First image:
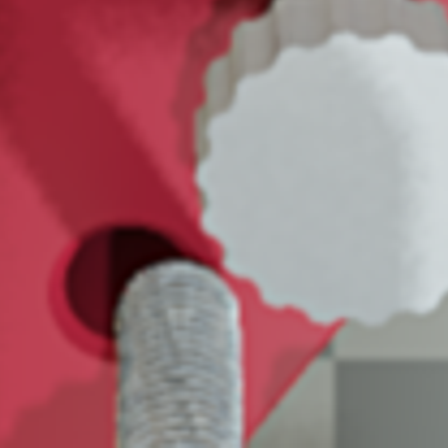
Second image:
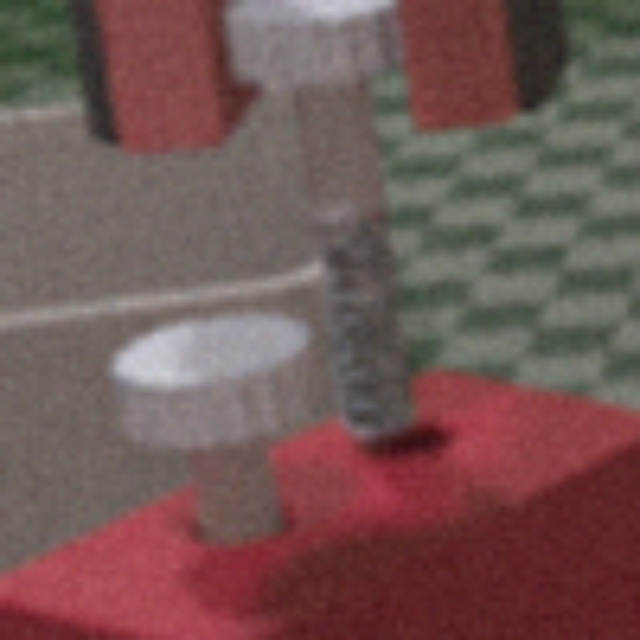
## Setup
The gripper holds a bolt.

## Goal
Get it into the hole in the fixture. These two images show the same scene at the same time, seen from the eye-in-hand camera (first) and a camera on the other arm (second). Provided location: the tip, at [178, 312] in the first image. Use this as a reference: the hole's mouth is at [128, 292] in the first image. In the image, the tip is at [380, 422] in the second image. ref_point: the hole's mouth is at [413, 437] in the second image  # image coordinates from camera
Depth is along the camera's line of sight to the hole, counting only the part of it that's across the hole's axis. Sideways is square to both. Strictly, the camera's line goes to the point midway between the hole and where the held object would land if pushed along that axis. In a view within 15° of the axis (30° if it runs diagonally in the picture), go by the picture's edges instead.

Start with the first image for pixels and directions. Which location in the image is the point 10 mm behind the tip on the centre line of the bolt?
[179, 432]
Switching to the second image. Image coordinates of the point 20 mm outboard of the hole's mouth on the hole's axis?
[379, 210]
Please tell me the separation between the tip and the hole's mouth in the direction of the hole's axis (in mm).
1.5 mm
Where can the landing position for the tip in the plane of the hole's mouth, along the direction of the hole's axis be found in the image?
[382, 439]
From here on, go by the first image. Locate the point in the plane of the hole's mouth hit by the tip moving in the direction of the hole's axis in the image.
[177, 296]
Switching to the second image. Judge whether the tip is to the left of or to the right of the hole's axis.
left
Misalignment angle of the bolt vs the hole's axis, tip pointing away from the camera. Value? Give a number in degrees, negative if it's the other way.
0
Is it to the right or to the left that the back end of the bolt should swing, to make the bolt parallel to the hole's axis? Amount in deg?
0 deg
